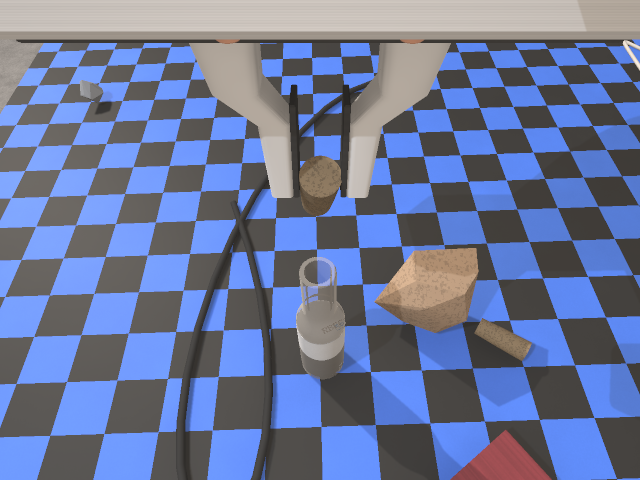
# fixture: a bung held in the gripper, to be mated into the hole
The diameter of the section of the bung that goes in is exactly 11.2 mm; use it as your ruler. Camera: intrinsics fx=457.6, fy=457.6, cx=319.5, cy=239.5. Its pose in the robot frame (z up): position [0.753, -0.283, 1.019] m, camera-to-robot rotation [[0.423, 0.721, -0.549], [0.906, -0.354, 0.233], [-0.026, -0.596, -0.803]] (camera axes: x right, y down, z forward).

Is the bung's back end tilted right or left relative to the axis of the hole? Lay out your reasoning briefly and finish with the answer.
Bottom at [316, 201]
20 mm back along its center line: [319, 185]
If it were straight, that would be at [314, 157]
The difference has a component of 3.0 px right
At about 3.36 px/mm, that's 3.0 / 3.36 = 0.9 mm
Its back end leans asin(0.9 / 20) = 3° that way, so its bottom points left
Answer: right
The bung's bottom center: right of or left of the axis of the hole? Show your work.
Bottom at [316, 201], hole at [317, 271]
Gap along the axis ≈ 43.5 mm
Pushed straight in, it lands at [320, 271]
Its miss has a component of 2.4 px right
Scale that way ≈ 2.42 px/mm
Offset = 2.4 / 2.42 = 1.0 mm
Answer: right
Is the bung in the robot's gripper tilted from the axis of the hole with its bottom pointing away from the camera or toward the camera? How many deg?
away, 28°
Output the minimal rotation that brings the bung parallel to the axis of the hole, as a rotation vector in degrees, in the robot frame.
[-8, -27, 0]
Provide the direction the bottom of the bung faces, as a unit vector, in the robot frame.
[-0.45, 0.14, -0.88]
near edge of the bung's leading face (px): [317, 215]
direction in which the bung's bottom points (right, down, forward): [-0.04, 0.15, 0.99]
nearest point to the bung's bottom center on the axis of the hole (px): [314, 201]
